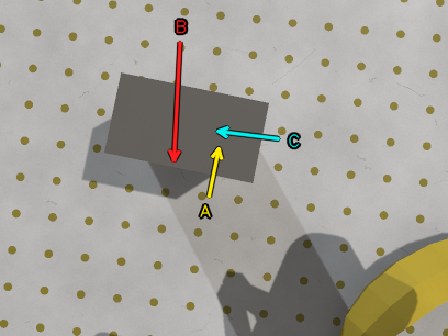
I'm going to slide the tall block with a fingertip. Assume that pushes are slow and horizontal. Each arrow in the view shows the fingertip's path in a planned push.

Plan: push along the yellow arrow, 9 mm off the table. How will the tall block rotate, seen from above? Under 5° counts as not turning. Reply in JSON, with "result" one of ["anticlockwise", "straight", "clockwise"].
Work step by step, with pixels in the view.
The push goes from (209, 196) to (218, 148).
In the view, it goes mostly up.
The center of mass is at (188, 129).
The push's line passes right of the center of mass.
Pushing up, right of the center of mass, turns it counterclockwise.
Answer: {"result": "anticlockwise"}
